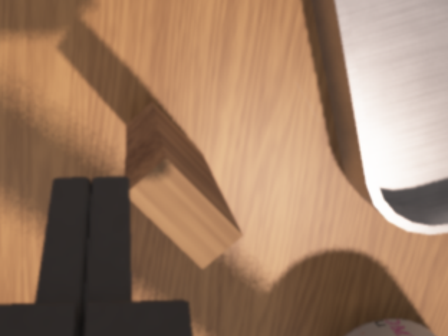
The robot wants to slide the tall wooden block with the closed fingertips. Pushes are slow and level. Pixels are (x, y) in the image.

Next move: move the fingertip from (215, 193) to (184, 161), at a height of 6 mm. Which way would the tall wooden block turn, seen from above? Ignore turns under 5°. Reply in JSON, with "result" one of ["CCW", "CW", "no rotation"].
{"result": "no rotation"}
